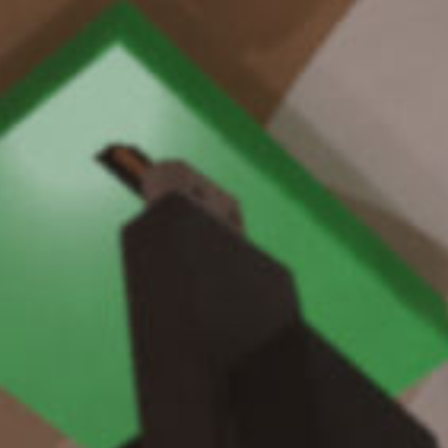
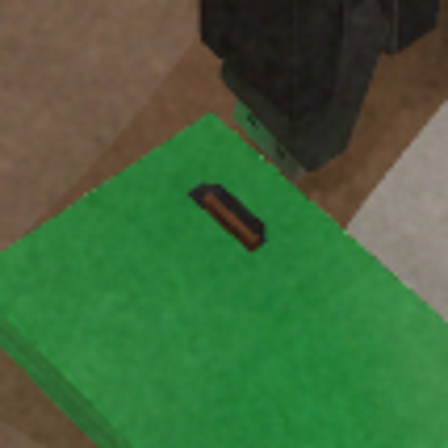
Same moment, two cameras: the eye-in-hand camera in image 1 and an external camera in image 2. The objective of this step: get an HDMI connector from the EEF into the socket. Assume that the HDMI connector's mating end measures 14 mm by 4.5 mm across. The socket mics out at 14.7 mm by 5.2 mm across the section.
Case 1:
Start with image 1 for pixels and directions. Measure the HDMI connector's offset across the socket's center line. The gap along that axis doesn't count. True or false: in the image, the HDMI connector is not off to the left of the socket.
True
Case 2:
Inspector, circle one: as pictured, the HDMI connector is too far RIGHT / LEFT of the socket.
Right
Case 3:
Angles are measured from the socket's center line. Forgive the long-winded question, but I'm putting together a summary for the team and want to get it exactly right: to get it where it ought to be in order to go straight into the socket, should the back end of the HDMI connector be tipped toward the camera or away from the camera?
Toward
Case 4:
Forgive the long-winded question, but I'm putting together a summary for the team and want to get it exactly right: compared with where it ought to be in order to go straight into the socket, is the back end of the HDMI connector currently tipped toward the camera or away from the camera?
Away
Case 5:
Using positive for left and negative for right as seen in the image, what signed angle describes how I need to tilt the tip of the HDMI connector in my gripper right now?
-8°
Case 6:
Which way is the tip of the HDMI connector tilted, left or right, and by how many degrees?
Left, 8 degrees
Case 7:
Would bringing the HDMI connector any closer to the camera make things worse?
Yes
